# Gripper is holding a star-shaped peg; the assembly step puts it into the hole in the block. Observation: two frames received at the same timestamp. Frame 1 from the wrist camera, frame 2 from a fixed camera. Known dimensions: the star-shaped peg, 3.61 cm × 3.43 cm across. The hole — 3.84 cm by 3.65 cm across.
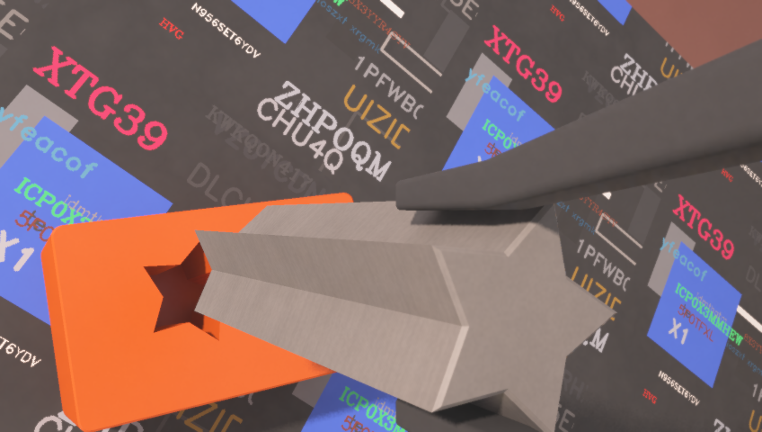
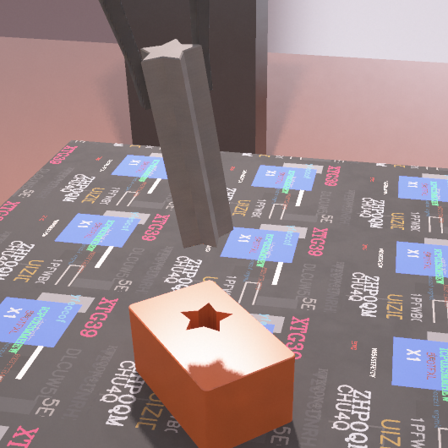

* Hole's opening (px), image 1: (193, 291)
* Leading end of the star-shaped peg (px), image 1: (246, 268)
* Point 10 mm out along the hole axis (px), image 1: (200, 289)
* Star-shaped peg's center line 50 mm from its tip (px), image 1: (317, 281)
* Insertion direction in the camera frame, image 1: [-0.46, 0.16, 0.87]
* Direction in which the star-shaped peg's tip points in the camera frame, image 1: [-0.48, 0.00, 0.88]
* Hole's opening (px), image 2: (205, 317)
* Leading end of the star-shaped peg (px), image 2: (205, 235)
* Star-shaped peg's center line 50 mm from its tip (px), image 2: (191, 167)
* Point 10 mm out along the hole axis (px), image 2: (205, 306)
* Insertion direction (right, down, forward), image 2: [-0.02, 0.82, 0.57]
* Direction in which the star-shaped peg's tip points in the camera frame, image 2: [0.11, 0.77, 0.63]
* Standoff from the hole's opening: 64.7 mm
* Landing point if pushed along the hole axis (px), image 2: (208, 316)
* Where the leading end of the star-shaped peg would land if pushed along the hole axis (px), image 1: (192, 284)
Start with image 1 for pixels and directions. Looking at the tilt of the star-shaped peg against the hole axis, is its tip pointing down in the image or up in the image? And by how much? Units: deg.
Up, 9°
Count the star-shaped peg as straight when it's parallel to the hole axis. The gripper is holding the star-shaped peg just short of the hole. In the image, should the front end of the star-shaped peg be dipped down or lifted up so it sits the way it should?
down
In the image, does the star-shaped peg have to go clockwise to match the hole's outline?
No.
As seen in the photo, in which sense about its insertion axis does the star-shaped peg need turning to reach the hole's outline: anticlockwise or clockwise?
anticlockwise
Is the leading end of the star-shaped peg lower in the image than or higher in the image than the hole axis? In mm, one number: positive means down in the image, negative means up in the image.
-2.5
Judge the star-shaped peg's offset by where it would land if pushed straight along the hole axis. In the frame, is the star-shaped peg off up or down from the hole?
up
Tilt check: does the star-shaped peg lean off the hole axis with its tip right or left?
Left
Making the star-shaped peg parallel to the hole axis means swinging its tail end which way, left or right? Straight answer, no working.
Left
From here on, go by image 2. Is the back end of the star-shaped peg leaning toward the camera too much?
Yes
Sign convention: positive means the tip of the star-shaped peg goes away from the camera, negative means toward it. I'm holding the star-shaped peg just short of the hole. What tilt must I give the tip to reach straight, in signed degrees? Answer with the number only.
-4
